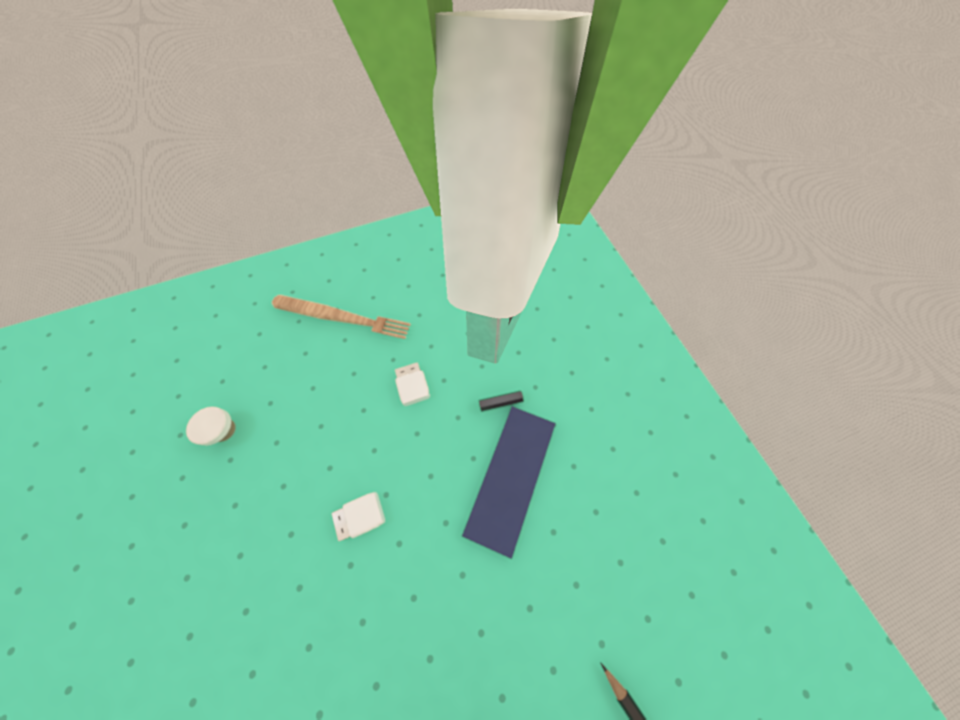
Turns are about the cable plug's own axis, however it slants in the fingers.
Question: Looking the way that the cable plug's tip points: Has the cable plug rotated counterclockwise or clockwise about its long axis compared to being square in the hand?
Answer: Clockwise

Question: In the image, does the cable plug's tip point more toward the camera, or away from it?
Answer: Away

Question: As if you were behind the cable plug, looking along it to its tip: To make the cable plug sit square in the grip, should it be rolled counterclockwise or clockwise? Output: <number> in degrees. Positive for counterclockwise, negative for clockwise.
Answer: 16

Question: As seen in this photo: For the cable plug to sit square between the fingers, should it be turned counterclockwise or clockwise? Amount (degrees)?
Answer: Counterclockwise, 16°
